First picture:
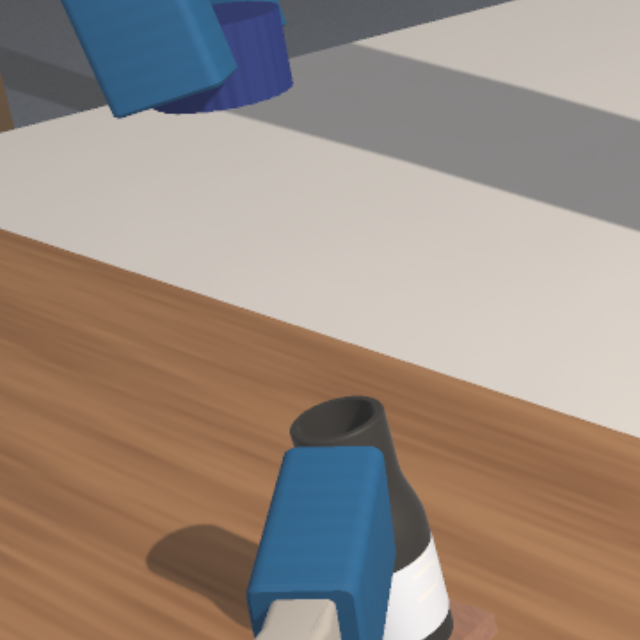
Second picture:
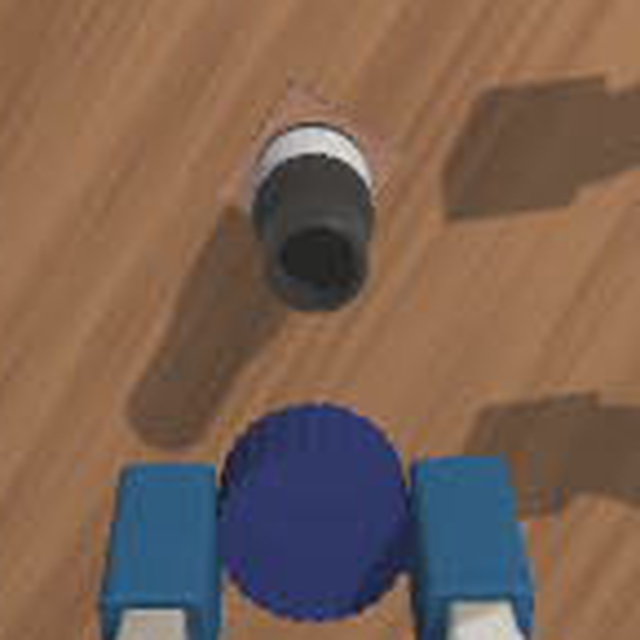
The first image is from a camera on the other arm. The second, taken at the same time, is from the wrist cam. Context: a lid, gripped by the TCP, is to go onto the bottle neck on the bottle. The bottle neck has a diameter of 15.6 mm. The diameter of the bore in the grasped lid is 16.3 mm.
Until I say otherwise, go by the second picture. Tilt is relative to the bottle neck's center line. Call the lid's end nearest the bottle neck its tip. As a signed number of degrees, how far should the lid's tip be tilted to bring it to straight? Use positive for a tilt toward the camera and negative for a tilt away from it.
+4°
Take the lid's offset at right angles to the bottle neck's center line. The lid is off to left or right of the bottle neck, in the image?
Left
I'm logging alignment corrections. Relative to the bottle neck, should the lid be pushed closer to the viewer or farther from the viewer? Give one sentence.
It should be pushed closer to the viewer.
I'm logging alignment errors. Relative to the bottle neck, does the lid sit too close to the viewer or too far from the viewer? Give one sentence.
It sits too far from the viewer.
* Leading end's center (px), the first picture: (223, 94)
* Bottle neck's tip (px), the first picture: (336, 417)
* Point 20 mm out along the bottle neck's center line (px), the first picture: (305, 306)
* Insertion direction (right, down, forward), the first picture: [0.18, 0.91, 0.36]
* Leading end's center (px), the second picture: (312, 485)
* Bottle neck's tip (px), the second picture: (316, 268)
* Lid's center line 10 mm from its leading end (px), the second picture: (313, 529)
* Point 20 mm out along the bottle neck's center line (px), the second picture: (320, 323)
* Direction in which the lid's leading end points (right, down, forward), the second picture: [0.01, -0.34, 0.94]
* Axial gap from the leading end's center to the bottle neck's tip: 55 mm
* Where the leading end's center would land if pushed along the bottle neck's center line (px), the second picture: (304, 293)
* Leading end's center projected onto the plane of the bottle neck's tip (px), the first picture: (313, 415)
